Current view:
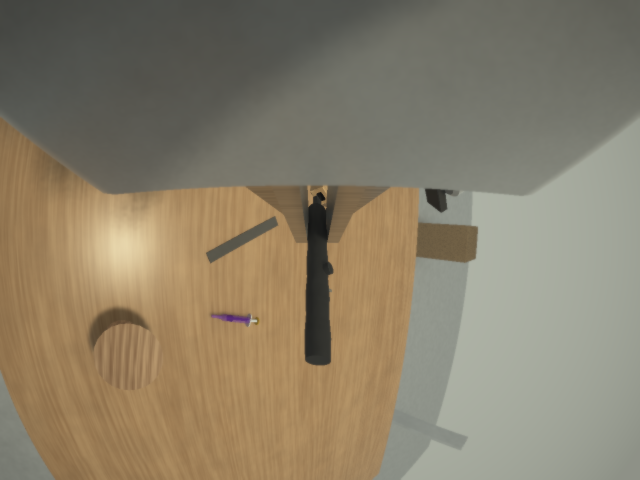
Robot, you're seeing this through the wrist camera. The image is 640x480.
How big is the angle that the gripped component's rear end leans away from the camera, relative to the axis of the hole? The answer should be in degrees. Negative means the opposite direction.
-4
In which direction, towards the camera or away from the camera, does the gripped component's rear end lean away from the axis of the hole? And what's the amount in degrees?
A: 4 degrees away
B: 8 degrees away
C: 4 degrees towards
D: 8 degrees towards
C
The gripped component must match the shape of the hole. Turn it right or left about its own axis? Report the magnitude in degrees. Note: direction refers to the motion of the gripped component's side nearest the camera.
Hard to tell from this view: probably between 21 degrees left and 9 degrees right. A closer look or another angle would help.
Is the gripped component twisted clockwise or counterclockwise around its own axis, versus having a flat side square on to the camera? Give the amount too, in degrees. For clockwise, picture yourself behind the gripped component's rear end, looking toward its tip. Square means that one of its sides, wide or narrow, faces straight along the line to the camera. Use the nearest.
Hard to tell from this view: somewhere between 5 degrees counterclockwise and 35 degrees counterclockwise. A closer look or another angle would help.
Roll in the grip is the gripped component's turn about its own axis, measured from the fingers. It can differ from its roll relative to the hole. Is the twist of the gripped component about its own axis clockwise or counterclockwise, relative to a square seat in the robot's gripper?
counterclockwise
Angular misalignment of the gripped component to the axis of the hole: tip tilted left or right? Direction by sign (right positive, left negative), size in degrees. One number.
-4
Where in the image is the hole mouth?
[320, 196]
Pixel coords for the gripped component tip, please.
[317, 199]
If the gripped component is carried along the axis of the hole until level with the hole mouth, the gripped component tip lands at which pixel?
[317, 197]
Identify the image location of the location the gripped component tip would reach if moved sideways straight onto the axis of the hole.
[320, 198]
